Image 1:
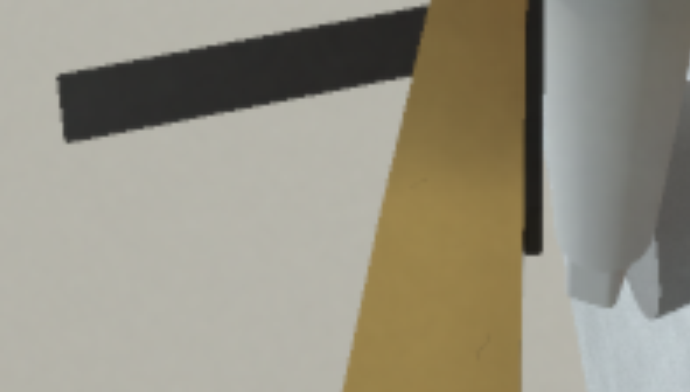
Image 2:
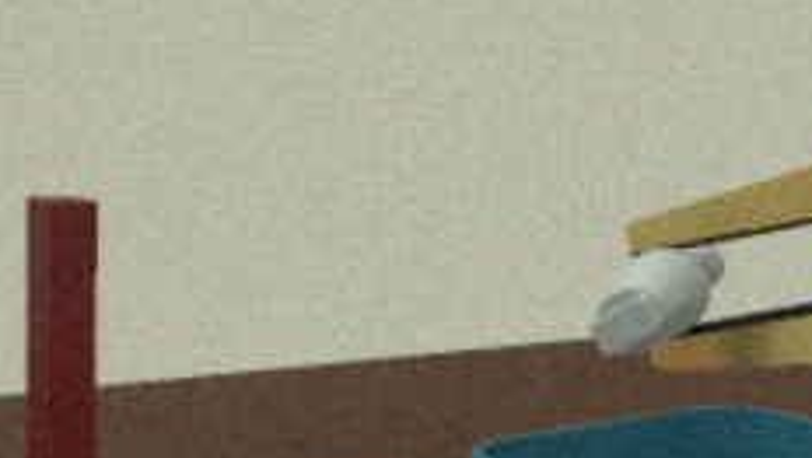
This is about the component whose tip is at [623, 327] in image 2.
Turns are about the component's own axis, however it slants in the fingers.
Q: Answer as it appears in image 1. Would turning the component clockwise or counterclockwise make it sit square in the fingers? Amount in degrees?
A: counterclockwise, 18°
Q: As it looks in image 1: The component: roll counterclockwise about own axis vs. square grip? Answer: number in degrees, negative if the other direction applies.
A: -18
